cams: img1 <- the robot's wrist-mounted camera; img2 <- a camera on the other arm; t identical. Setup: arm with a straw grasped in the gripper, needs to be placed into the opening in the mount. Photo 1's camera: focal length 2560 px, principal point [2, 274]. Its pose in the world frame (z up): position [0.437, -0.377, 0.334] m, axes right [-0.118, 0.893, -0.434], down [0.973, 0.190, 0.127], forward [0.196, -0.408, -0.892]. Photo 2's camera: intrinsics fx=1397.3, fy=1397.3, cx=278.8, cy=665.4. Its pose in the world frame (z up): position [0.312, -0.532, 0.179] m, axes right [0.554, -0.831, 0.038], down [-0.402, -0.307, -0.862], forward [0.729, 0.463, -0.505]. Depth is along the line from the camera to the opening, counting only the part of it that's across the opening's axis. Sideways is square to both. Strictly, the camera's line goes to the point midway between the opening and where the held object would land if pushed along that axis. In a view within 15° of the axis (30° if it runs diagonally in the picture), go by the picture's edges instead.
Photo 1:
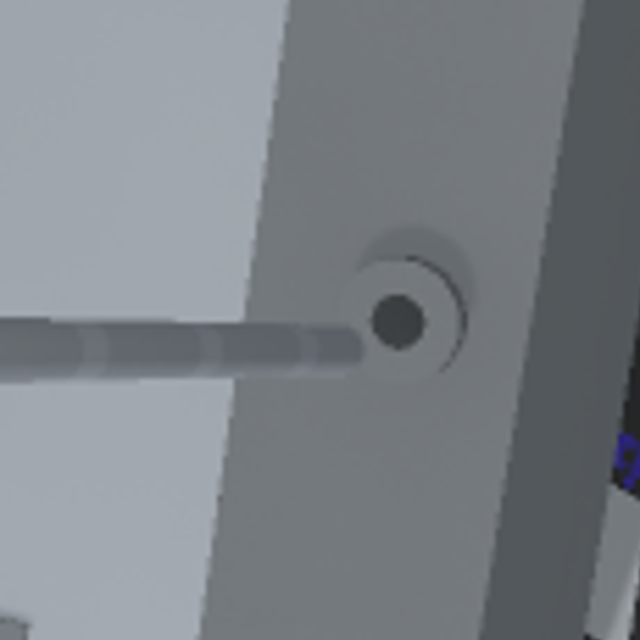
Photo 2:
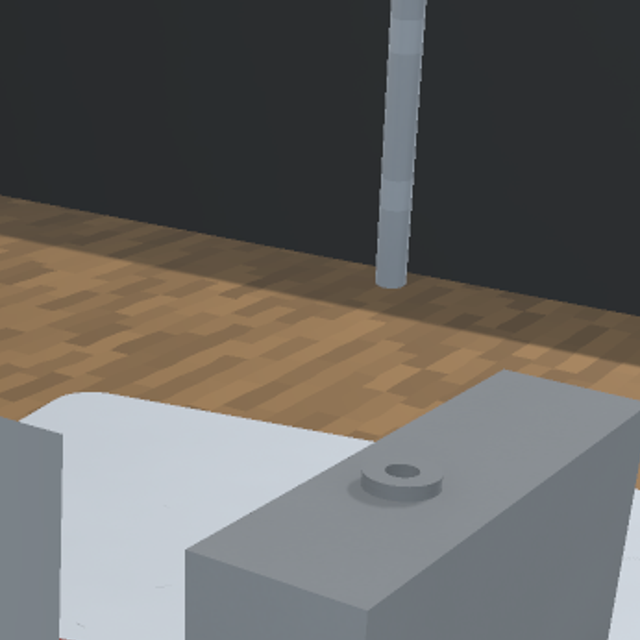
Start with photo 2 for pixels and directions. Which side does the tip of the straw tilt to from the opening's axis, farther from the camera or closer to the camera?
farther
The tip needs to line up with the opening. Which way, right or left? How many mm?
3.9 mm right
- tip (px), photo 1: [341, 349]
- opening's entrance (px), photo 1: [398, 321]
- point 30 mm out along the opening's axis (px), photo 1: [293, 372]
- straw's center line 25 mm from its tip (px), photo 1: [226, 350]
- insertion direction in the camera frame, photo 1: [0.43, -0.13, 0.89]
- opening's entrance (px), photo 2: [402, 470]
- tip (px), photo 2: [390, 282]
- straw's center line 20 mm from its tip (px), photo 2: [400, 135]
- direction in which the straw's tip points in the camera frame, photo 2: [-0.01, 0.77, 0.63]
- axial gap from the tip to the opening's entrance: 27.8 mm
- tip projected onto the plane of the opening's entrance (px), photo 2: [375, 470]
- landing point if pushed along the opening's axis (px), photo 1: [433, 304]
